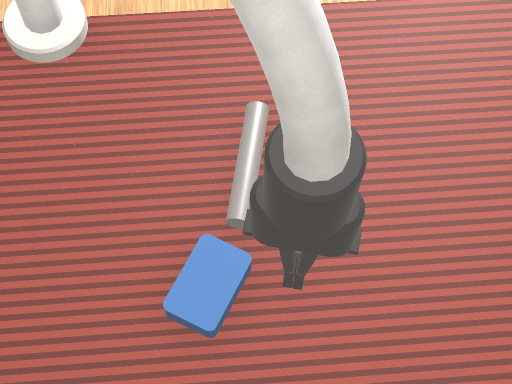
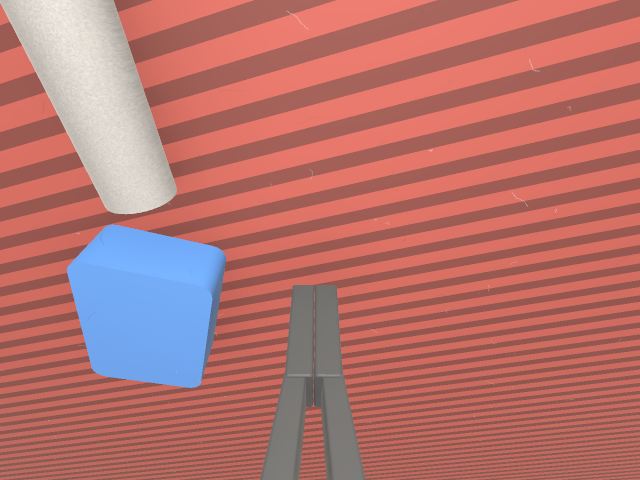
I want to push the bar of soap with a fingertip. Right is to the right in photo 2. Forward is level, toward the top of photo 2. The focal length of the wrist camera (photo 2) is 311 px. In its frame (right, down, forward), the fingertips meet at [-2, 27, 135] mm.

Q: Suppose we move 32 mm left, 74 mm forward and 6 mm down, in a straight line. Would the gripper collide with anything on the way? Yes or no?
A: No
